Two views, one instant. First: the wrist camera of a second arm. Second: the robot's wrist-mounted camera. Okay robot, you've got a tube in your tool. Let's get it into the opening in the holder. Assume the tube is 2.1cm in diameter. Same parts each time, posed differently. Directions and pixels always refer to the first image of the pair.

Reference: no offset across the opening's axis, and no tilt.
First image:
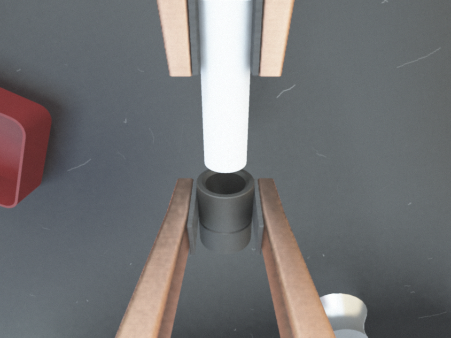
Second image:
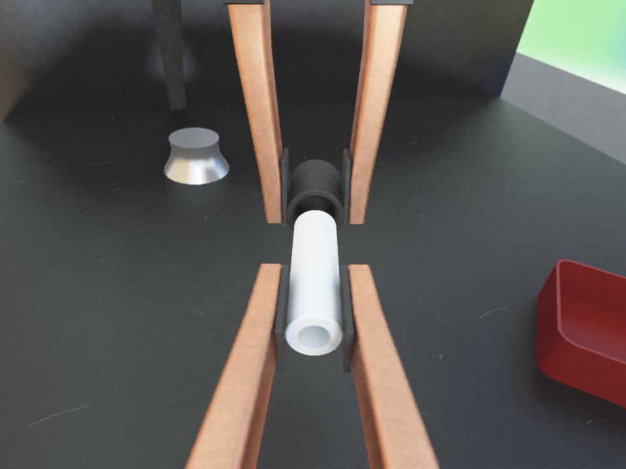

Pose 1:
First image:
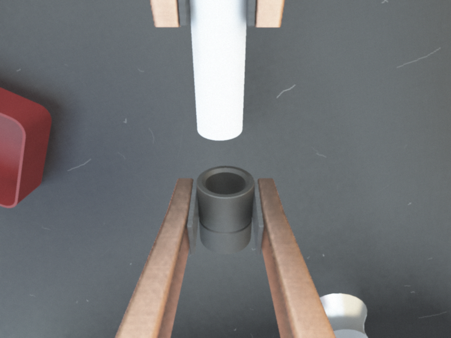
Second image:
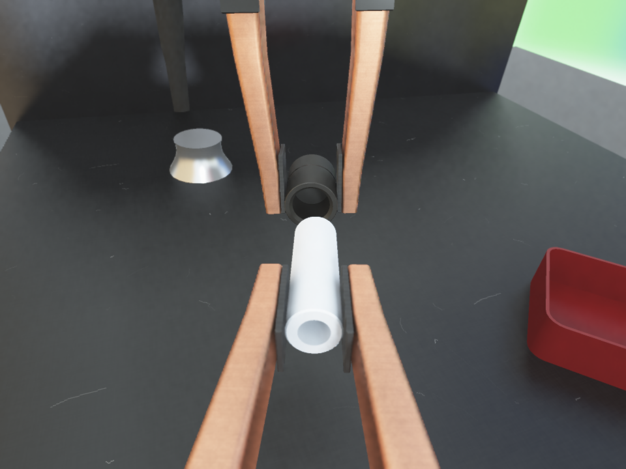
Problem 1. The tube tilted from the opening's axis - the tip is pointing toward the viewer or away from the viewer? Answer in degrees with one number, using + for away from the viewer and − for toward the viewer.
5

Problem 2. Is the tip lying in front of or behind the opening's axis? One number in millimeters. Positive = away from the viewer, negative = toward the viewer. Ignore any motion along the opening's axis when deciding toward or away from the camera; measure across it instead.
-0.3

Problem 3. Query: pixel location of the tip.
[219, 128]

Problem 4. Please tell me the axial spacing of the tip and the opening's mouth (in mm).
29.6 mm

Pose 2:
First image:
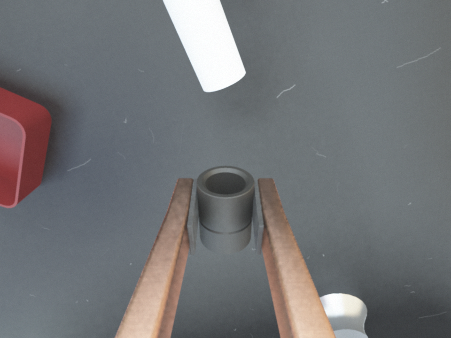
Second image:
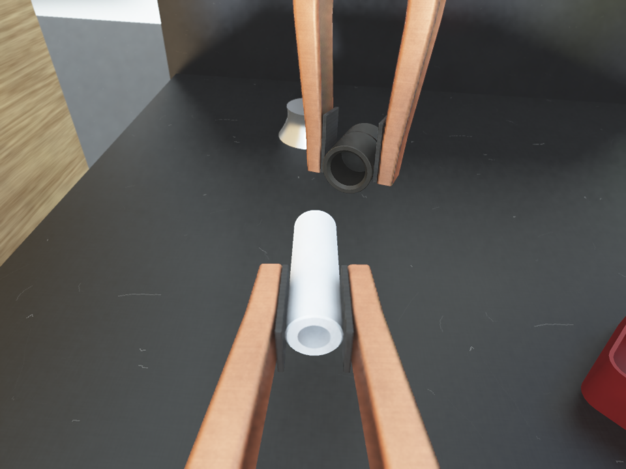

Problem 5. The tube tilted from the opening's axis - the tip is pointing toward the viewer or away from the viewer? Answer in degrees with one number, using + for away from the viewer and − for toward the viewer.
1

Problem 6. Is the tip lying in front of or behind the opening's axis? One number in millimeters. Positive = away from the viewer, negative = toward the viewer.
9.3

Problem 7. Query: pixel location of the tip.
[224, 80]

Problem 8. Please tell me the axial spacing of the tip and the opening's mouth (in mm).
49.5 mm

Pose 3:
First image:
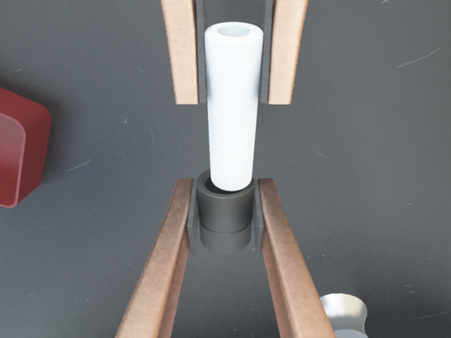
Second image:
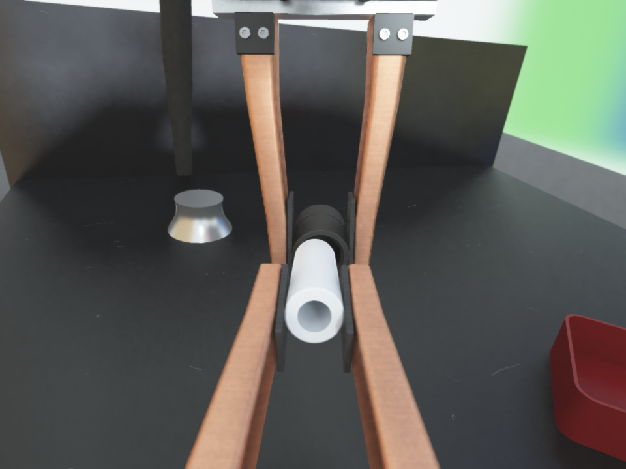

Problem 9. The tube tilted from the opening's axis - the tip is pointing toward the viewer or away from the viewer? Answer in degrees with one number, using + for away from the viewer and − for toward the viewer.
11

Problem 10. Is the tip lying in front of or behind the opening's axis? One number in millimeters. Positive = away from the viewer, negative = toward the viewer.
-0.3

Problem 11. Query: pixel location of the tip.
[231, 175]

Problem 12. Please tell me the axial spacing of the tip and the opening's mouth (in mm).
2.9 mm

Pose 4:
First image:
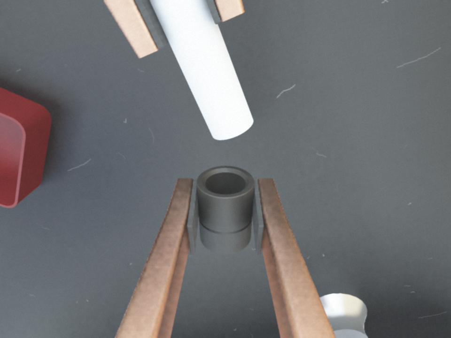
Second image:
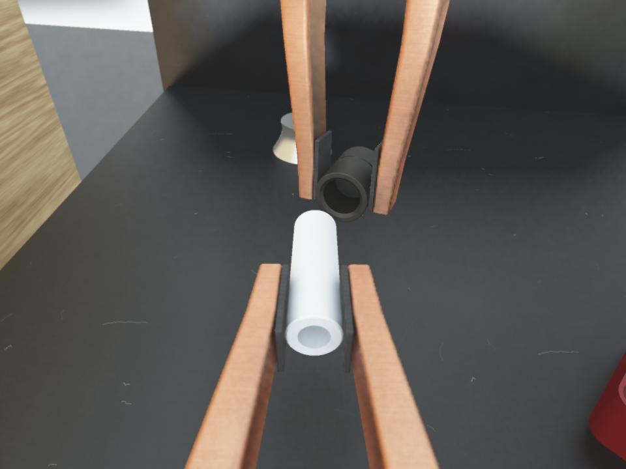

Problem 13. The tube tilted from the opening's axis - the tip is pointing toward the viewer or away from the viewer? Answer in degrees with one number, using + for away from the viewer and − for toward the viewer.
1

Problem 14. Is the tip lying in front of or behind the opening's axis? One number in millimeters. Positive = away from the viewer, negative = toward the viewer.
3.1

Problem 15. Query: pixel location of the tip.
[232, 127]

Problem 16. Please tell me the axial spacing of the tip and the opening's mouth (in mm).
28.6 mm

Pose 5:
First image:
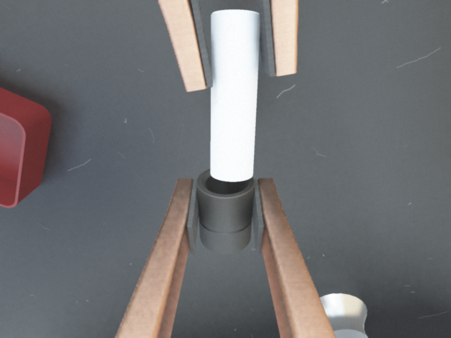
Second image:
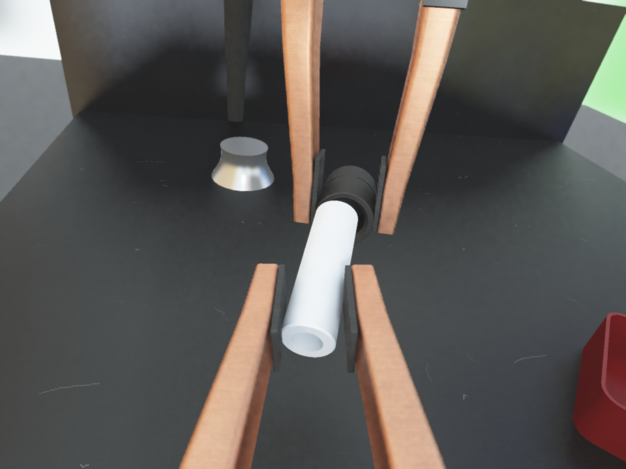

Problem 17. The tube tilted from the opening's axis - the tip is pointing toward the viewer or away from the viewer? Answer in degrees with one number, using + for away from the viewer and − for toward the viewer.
-13

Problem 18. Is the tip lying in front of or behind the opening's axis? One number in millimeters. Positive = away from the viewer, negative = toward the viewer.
-4.3

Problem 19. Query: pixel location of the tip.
[231, 173]

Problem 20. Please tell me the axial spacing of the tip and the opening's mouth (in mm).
6.9 mm
